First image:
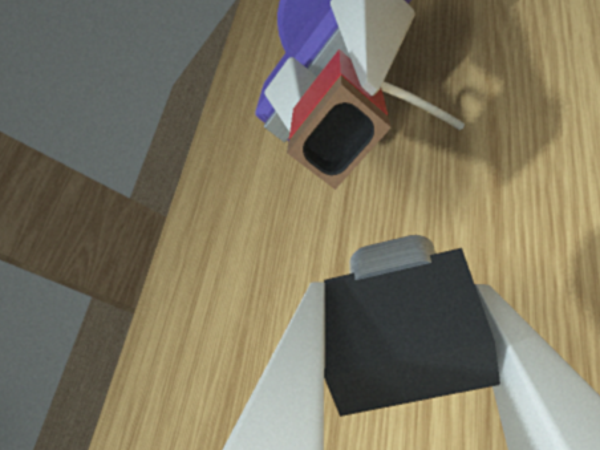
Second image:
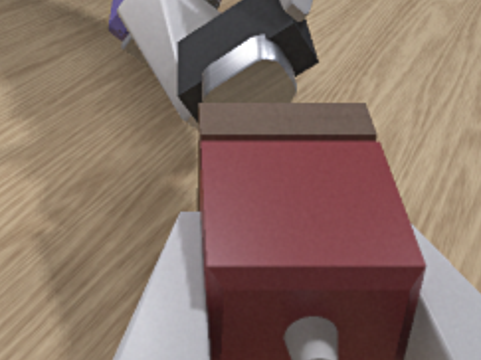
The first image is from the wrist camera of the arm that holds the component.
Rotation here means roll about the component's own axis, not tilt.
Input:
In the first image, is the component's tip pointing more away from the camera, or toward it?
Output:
Away

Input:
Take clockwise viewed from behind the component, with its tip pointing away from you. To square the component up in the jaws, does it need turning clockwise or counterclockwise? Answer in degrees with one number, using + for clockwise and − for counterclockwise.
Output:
17
